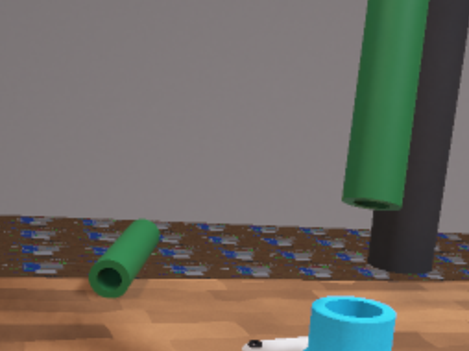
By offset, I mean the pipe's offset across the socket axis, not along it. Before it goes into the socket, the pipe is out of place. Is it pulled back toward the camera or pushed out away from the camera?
Pulled back

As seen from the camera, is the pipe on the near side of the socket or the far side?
near

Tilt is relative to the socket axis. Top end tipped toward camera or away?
away

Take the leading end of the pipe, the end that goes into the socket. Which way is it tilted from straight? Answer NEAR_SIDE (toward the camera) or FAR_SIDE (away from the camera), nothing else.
NEAR_SIDE

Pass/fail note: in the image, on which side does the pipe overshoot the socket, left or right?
Right

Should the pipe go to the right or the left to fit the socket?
It should go to the left.

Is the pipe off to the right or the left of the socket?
It's off to the right.
